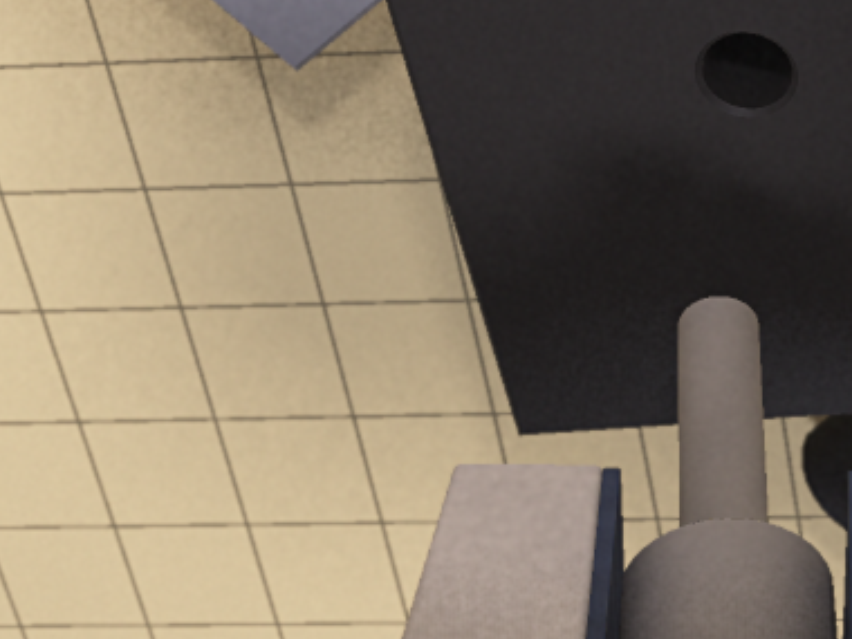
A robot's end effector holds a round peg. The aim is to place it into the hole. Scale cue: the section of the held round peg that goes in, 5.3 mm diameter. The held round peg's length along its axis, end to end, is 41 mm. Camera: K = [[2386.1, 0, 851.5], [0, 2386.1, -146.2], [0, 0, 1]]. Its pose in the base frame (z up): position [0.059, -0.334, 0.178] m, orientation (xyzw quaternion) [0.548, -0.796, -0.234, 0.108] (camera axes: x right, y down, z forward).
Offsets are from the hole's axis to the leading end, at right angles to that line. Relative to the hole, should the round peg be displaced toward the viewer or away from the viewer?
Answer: Toward the viewer

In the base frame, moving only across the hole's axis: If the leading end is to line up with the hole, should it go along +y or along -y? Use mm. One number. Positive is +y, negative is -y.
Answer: -3.7

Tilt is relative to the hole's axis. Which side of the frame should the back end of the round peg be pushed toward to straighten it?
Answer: Left

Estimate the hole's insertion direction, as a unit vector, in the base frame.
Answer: [0.00, 0.00, -1.00]

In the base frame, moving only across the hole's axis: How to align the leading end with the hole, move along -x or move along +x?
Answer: +x

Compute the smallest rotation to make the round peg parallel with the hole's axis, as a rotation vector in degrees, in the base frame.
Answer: [-7, 5, 0]

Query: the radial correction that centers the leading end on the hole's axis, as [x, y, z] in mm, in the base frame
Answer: [8.4, -3.7, 0.0]

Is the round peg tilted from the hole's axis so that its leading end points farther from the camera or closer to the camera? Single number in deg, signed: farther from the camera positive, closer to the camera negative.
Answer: -1

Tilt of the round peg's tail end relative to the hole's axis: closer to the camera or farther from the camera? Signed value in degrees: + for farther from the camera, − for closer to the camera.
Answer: +1

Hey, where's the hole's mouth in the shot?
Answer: [746, 74]

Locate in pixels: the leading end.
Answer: [718, 319]

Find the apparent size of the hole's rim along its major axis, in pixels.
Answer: 91

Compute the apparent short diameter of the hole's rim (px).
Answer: 74

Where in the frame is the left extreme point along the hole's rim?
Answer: [701, 65]

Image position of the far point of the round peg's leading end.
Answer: [713, 342]

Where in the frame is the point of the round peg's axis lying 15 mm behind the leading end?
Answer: [723, 491]

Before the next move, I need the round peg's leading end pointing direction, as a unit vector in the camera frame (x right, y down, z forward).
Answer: [-0.07, -0.52, 0.85]

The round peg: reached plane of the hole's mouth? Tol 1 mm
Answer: no

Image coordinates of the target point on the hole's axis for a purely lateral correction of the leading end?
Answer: [717, 208]

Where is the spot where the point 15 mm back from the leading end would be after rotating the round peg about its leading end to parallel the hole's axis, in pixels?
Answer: [684, 484]

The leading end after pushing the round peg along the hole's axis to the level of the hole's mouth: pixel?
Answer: [745, 181]
